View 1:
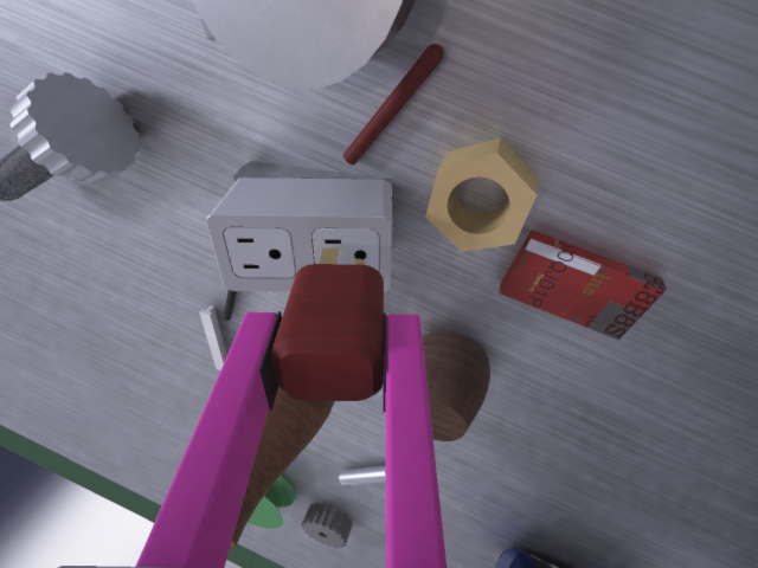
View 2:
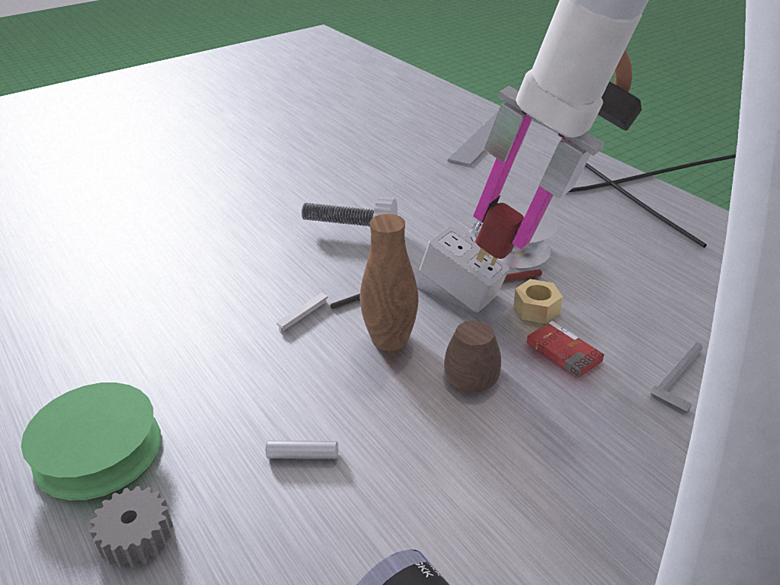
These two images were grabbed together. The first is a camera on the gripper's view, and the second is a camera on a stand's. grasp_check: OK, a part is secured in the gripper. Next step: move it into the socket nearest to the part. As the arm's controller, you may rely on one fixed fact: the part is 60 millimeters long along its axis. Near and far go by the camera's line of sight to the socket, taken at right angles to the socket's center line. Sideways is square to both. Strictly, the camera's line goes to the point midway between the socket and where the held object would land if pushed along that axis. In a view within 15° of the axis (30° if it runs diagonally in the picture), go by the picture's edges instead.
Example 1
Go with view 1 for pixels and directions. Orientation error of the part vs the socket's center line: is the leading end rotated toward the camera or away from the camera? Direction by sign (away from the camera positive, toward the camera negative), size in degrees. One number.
0
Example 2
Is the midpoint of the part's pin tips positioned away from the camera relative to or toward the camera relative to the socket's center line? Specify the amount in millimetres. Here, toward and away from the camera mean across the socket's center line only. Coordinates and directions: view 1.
0 mm
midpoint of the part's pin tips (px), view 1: x=344, y=262
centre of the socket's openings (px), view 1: x=346, y=255
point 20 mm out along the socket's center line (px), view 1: x=342, y=283
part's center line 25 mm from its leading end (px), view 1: x=338, y=301
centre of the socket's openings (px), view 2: x=485, y=265
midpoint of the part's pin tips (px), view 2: x=486, y=260
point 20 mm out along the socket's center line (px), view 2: x=491, y=250
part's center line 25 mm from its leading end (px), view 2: x=495, y=241
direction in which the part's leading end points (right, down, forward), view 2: [-0.21, 0.66, 0.72]
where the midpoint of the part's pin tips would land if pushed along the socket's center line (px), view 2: x=485, y=265
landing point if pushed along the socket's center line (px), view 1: x=345, y=255
